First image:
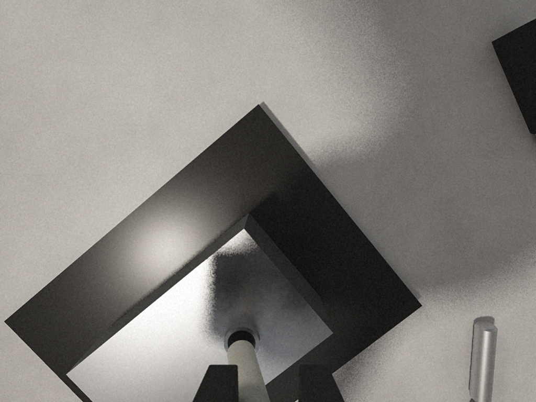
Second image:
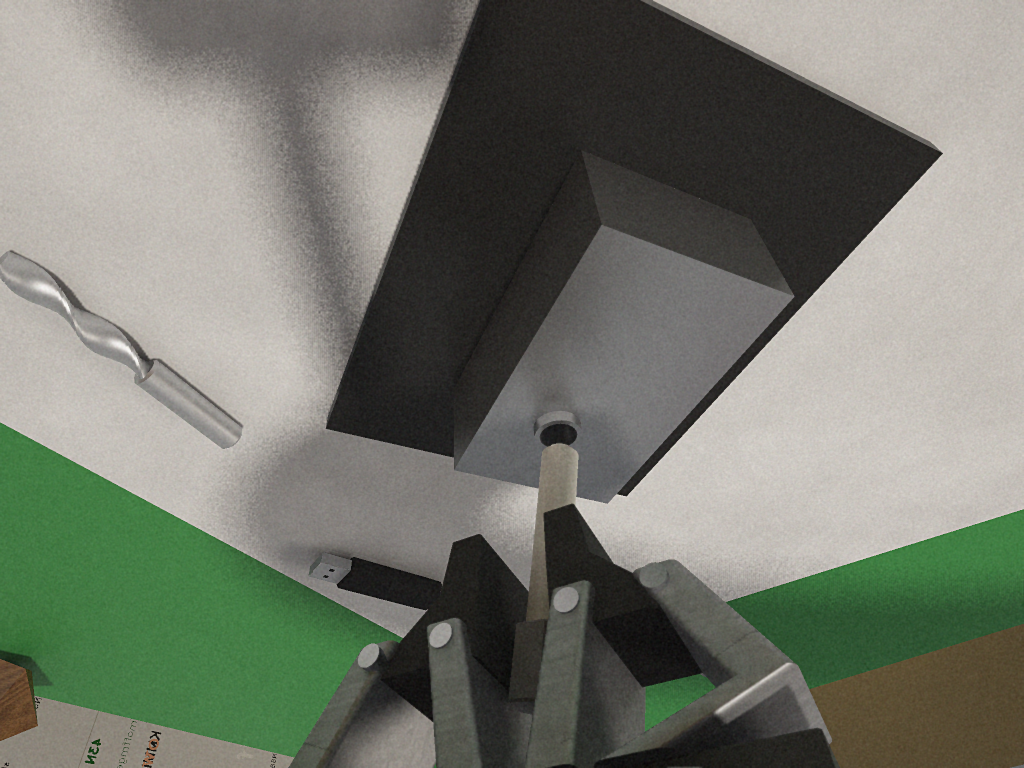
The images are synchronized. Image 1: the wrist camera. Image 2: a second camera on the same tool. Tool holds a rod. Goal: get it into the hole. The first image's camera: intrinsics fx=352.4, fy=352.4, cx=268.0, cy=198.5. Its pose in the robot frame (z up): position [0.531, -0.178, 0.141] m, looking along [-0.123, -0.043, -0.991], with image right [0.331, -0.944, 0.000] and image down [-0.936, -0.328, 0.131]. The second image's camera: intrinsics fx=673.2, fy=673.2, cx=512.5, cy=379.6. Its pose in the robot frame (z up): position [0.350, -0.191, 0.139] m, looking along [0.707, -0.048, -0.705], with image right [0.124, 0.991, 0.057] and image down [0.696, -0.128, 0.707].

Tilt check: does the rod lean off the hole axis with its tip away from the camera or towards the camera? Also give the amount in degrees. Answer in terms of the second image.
towards, 5°
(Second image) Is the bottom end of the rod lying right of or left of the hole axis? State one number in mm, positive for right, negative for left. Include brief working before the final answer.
Tip at (560, 450), hole at (558, 436)
Gap along the axis ≈ 4.4 mm
Pushed straight in, it lands at (558, 436)
Its miss has a component of 0.0 px right
Scale that way ≈ 4.28 px/mm
Offset = 0.0 / 4.28 = 0.0 mm
So: 0.0
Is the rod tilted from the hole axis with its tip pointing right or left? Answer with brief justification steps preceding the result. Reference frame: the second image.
Tip at (560, 450)
30 mm back along its center line: (551, 575)
If it were straight, that would be at (576, 568)
The difference has a component of 26.6 px left
At about 5.0 px/mm, that's 26.6 / 5.0 = 5.3 mm
Its rear end leans asin(5.3 / 30) = 10° that way, so its tip points right
So: right
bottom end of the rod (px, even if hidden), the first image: (240, 351)
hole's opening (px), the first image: (241, 343)
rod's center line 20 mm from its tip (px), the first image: (249, 393)
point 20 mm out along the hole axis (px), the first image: (235, 385)
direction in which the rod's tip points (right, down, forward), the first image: [-0.20, -0.10, 0.98]
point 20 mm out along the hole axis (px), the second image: (568, 508)
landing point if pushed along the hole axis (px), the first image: (241, 343)
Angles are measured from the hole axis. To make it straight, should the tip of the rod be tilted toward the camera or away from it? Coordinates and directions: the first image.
The tip should be tilted 3° toward the camera.
